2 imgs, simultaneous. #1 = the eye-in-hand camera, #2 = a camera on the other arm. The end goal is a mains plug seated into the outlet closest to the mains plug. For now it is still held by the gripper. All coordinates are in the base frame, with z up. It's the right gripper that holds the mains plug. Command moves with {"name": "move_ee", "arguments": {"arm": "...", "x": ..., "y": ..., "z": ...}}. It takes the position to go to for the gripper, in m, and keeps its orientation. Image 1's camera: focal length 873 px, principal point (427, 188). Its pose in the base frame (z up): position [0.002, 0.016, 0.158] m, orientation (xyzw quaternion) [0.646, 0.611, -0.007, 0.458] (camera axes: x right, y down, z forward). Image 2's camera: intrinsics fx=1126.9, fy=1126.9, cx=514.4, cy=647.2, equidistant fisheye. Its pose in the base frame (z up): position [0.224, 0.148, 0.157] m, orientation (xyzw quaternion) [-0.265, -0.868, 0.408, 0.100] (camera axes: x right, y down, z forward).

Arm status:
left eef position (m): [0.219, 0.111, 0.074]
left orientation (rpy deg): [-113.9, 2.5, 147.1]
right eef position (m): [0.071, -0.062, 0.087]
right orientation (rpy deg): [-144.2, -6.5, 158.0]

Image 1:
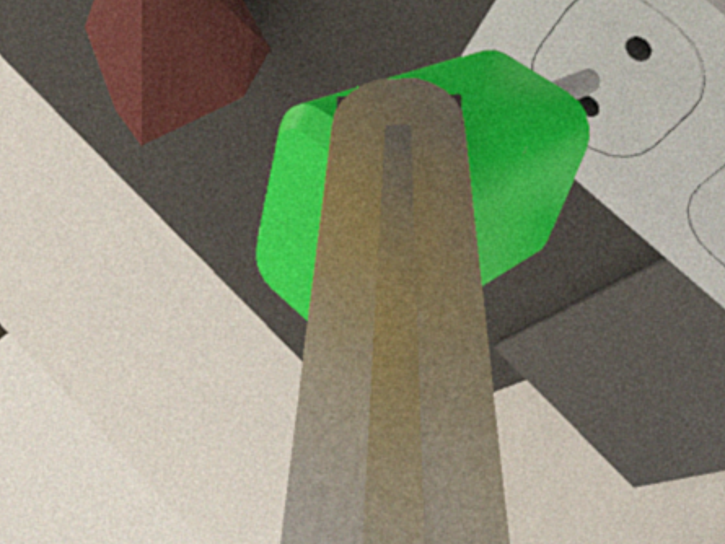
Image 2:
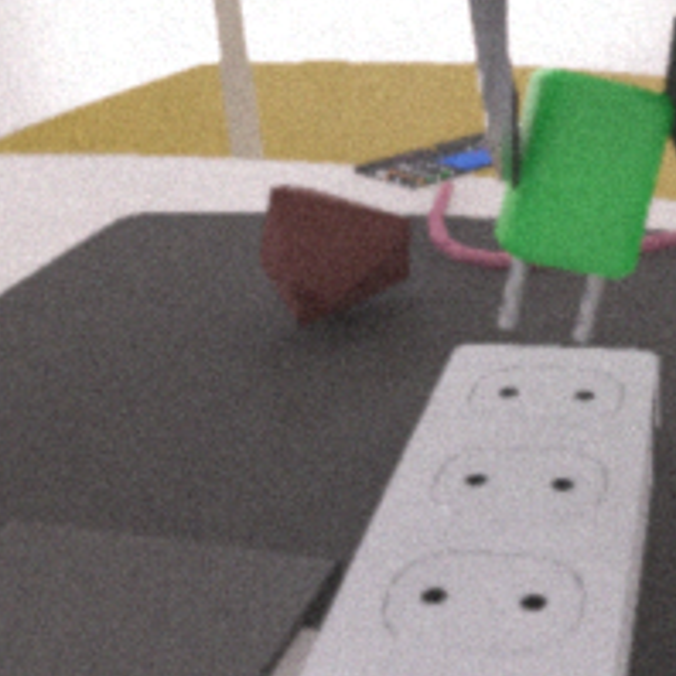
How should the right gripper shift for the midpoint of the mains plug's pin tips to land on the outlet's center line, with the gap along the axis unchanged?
{"name": "move_ee", "arguments": {"arm": "right", "x": 0.071, "y": -0.062, "z": 0.087}}
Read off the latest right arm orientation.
[-144.2, -6.5, 158.0]
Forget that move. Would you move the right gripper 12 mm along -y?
{"name": "move_ee", "arguments": {"arm": "right", "x": 0.071, "y": -0.074, "z": 0.087}}
